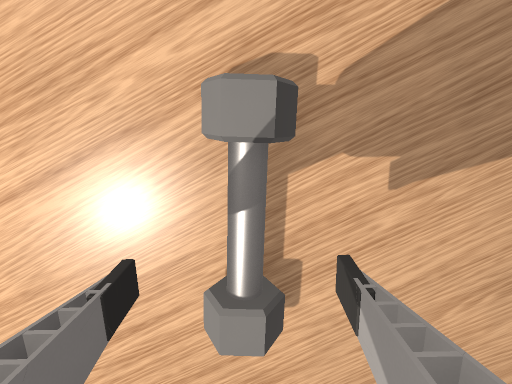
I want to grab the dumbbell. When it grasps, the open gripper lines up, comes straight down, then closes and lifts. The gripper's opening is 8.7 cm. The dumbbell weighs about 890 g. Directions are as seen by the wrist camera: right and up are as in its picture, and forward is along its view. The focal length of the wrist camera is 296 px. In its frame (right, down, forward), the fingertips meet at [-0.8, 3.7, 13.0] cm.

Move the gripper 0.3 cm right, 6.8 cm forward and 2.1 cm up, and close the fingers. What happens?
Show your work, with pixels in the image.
Open fingertips: [182, 216] and [312, 213]
Their height above the table: 1.4 cm
Way in: clear.
The fingers overlap it by 2.2 cm from their tips.
Width at the pads: 2.4 cm
Once gripped, the pads press on it head-on.
Weight: about 890 g
Center of mass: [246, 219], 0.0 cm horizontally from the middle of where it's gripped
The pads can hold that.
Answer: It's held firmly, and lifts cleanly.

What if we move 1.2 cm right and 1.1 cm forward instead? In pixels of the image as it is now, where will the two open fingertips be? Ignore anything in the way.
[173, 270] and [355, 267]

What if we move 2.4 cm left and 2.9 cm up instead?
[82, 212] and [280, 208]

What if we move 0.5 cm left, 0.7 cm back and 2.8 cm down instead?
[117, 350] and [327, 346]

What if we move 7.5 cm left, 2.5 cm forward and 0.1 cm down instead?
[13, 265] and [179, 262]

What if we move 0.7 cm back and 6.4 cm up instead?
[130, 127] and [340, 122]

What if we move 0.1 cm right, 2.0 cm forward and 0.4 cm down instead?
[155, 274] and [326, 271]

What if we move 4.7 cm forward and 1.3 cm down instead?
[169, 277] and [314, 274]

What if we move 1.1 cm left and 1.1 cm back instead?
[99, 285] and [315, 281]
